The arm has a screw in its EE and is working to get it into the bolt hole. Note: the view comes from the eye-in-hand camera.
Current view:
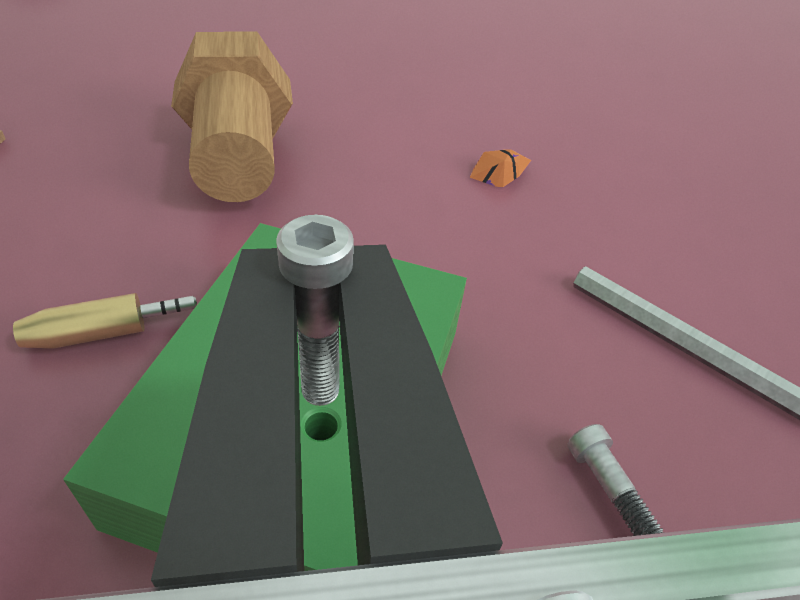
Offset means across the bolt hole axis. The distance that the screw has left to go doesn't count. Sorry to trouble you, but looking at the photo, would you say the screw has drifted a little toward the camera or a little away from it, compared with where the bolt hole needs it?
toward

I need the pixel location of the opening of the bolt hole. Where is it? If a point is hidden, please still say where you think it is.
(321, 424)

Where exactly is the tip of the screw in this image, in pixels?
(320, 391)

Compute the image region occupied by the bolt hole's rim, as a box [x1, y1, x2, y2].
[304, 410, 337, 438]

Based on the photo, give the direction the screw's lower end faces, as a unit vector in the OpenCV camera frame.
[-0.07, 0.69, 0.72]

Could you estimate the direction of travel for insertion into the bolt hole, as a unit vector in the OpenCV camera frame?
[-0.07, 0.69, 0.72]

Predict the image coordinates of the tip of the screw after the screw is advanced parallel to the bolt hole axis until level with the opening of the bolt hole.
(323, 463)

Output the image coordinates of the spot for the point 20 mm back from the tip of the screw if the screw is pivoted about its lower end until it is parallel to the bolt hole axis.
(317, 304)
